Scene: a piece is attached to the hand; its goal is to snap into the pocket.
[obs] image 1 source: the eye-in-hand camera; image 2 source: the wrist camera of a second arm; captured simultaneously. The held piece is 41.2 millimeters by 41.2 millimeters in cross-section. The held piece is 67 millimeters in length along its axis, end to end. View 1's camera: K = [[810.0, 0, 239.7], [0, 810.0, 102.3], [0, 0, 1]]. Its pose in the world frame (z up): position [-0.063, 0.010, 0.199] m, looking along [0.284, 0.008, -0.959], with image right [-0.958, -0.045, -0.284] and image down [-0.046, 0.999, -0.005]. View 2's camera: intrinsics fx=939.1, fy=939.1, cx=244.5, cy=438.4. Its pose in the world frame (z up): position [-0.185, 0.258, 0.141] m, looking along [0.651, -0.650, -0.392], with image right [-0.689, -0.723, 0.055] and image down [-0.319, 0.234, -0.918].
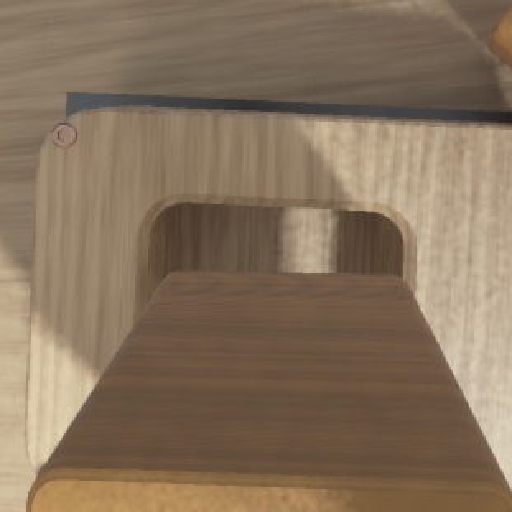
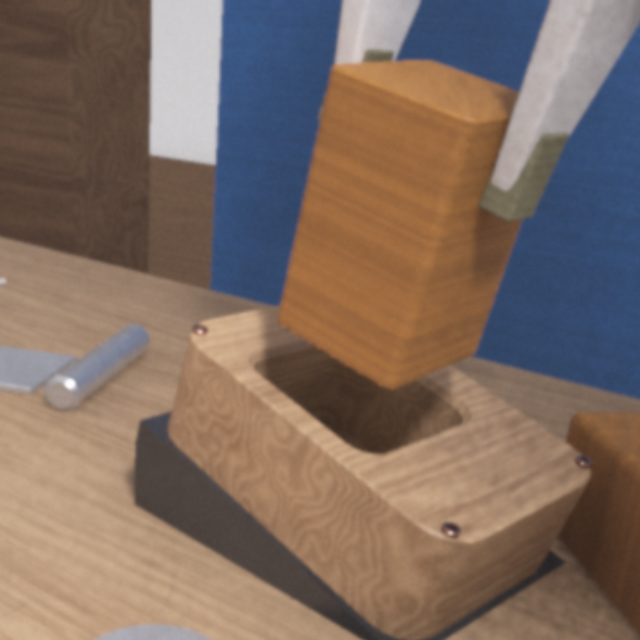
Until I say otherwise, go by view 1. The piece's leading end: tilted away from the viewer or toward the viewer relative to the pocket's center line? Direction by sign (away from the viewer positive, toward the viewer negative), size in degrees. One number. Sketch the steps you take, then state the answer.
If it were straight, the piece would be seen about 20° from end-on
It's seen about 22° from end-on
Its tail end leans 22 - 20 = 2° away from the viewer, so its leading end points toward the viewer
Answer: -2
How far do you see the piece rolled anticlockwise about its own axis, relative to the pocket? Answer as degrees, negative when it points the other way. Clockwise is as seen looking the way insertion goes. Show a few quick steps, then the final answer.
Across its leading end, its midline runs from (165,391) to (405,397)
Matched to the pocket, that would run from (165,385) to (405,403)
So it's rolled about 3° anticlockwise
Answer: +3
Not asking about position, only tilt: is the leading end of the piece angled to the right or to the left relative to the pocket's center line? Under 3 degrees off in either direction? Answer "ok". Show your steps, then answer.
Leading end at (284,394)
30 mm back along its center line: (280,488)
If it were straight, that would be at (294,480)
The difference has a component of 14.9 px to the left
At about 7.77 px/mm, that's 14.9 / 7.77 = 1.9 mm
Its tail end leans asin(1.9 / 30) = 4° that way, so its leading end points to the right
Answer: Right
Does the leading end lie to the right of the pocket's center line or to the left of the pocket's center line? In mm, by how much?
Right, 1.0 mm
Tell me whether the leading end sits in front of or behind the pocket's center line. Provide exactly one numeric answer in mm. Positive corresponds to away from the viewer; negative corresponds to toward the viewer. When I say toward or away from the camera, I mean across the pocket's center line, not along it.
+4.2
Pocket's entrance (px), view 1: (272,337)
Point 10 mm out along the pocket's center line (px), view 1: (274,354)
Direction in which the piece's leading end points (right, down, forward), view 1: [0.07, -0.04, 1.00]
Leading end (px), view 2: (376,338)
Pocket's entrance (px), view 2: (361,386)
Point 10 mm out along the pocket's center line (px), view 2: (372,357)
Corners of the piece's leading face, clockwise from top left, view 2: (275,322), (366,294), (475,354), (389,391)
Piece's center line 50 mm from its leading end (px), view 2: (427,158)
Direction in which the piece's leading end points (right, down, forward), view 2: [-0.17, 0.82, 0.55]
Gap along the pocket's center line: 17.9 mm
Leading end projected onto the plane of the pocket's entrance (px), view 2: (356,392)
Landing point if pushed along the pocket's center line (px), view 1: (280,359)
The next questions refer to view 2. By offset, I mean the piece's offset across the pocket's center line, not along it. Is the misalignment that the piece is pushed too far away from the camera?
No
